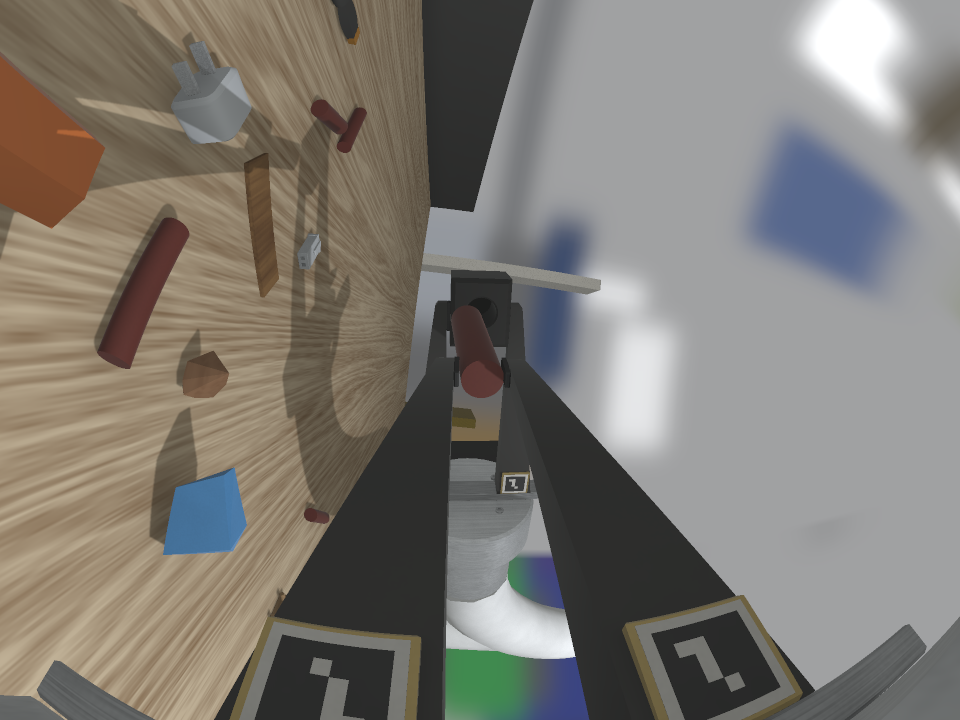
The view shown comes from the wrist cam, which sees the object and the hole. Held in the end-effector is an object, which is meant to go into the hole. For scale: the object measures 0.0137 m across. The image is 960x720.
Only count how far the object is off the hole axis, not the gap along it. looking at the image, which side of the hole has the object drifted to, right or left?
left
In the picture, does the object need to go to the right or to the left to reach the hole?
It needs to go to the right.
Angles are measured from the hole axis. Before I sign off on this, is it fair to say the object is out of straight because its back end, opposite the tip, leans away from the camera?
Yes
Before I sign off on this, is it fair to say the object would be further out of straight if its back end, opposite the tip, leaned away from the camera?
Yes
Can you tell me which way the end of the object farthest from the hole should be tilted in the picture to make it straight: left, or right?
Left
